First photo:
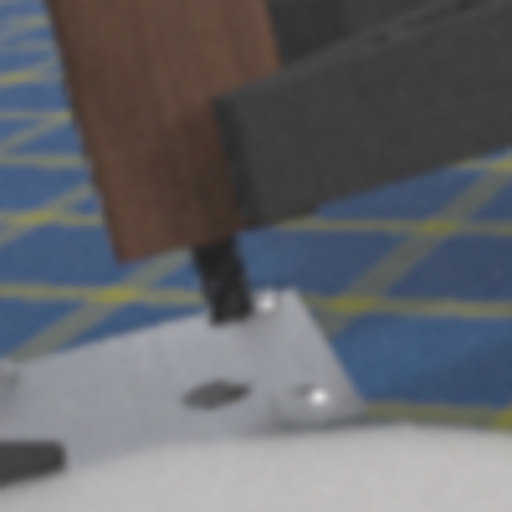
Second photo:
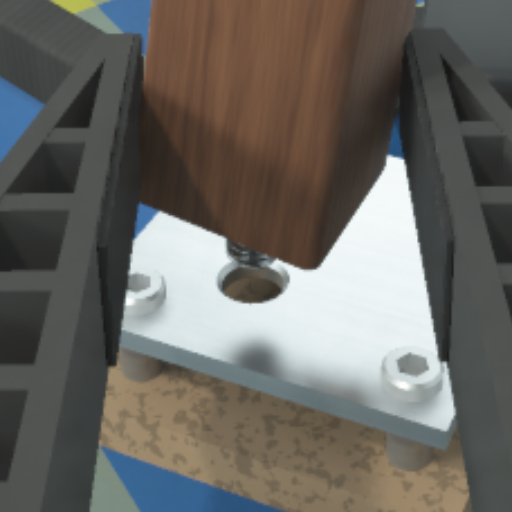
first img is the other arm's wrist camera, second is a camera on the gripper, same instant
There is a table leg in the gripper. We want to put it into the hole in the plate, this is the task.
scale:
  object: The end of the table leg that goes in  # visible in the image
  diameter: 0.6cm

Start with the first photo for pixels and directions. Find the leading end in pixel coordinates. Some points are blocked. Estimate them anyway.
(234, 319)

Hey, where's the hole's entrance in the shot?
(218, 393)

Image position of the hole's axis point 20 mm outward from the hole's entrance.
(172, 219)

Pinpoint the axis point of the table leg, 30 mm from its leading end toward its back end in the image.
(160, 42)

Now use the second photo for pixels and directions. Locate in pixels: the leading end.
(251, 252)

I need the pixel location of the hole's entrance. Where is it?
(253, 279)

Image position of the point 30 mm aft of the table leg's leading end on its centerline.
(285, 21)

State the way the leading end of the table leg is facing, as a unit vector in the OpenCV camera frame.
[-0.11, 0.87, 0.48]

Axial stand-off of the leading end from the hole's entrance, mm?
7.0 mm

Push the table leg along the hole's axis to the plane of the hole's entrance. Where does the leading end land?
(252, 303)

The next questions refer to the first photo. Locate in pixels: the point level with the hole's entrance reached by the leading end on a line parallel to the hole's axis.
(249, 378)

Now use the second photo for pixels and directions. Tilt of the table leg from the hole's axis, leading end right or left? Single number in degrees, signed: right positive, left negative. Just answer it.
-8

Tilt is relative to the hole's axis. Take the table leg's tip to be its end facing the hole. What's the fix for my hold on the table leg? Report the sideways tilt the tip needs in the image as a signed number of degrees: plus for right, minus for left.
8°

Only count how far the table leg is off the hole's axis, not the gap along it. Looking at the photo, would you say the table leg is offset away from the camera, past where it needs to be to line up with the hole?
No

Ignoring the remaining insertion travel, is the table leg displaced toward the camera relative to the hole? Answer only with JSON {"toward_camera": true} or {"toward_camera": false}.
{"toward_camera": true}

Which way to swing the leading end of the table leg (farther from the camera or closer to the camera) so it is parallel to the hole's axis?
closer

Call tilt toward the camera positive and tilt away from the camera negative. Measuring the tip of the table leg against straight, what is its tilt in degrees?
-4°

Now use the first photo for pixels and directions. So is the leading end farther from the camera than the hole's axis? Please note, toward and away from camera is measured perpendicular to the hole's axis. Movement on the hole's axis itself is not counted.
yes

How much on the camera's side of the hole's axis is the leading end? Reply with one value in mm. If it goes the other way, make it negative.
-1.9

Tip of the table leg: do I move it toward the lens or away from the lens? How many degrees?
Away from the lens, 9°

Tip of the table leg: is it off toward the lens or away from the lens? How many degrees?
Toward the lens, 9°
